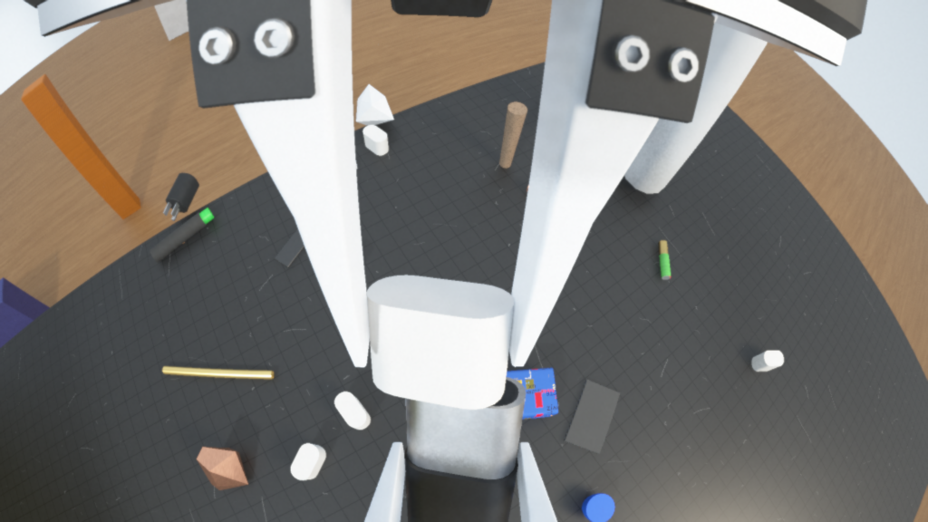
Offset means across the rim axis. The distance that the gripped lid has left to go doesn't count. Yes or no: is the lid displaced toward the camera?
No
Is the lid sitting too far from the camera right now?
Yes
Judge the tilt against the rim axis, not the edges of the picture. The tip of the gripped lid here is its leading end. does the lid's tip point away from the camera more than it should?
yes
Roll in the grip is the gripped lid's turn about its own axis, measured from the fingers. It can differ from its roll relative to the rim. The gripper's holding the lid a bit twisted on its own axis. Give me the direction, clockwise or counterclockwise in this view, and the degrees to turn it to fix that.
Counterclockwise, 17°
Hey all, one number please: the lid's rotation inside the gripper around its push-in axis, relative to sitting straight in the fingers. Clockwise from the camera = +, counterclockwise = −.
17°
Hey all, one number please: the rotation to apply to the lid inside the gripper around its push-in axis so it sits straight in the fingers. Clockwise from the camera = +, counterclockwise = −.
-17°
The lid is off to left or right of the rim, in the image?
Left
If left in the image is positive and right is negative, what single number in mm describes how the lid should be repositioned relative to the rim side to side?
-6.6 mm
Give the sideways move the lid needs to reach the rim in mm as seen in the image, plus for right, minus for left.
+6.6 mm
